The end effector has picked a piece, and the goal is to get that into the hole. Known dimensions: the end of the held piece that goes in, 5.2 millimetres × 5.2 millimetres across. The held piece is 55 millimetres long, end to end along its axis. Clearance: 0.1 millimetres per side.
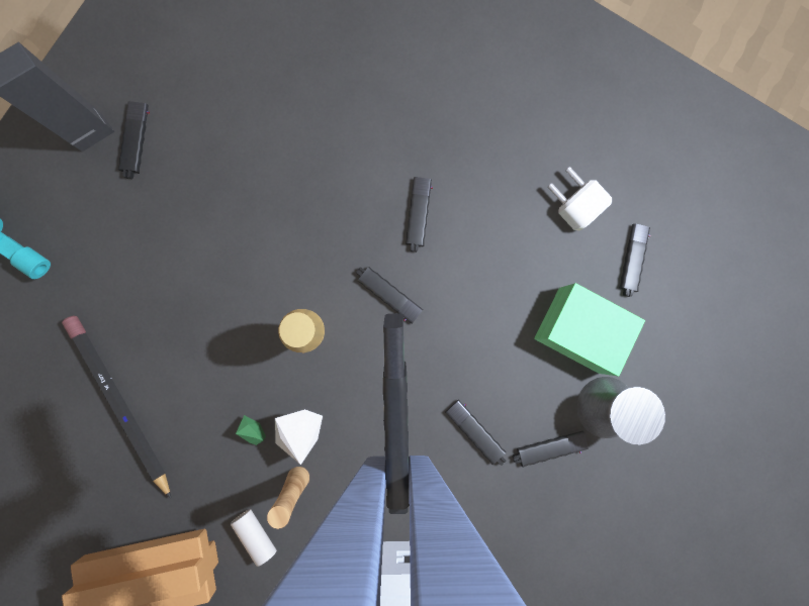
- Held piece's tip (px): (398, 509)
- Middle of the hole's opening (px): (407, 556)
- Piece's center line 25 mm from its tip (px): (396, 428)
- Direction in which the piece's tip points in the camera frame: [0.02, 0.97, 0.25]

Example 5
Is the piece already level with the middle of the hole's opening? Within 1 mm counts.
No
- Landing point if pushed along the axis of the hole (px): (399, 556)

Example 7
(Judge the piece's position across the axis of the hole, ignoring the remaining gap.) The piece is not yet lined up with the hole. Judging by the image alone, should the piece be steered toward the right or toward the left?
Toward the right

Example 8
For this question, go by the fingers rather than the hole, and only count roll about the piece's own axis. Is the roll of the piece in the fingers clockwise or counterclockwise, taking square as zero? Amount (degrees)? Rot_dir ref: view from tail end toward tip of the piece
0°

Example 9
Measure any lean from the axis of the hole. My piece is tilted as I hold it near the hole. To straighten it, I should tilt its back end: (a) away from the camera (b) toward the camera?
a

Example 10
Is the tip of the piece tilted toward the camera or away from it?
away
